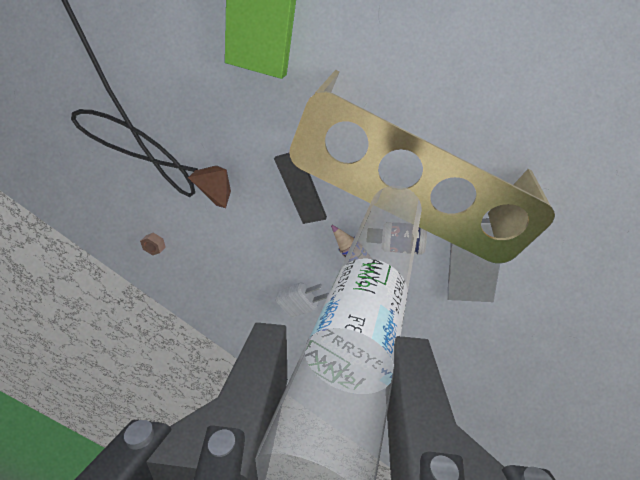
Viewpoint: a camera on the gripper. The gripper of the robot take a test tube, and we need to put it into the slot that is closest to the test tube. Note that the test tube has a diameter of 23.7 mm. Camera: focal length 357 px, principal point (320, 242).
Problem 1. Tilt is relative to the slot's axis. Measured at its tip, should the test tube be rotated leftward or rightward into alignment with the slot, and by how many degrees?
Leftward, 4°
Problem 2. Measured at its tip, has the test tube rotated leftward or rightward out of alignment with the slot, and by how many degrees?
Rightward, 4°
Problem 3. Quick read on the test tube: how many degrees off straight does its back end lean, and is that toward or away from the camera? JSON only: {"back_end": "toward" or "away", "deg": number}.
{"back_end": "toward", "deg": 6}
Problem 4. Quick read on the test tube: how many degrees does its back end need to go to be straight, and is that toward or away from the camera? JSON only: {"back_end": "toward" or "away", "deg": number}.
{"back_end": "away", "deg": 6}
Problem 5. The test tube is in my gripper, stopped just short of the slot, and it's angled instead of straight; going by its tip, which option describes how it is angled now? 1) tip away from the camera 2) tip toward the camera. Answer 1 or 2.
1
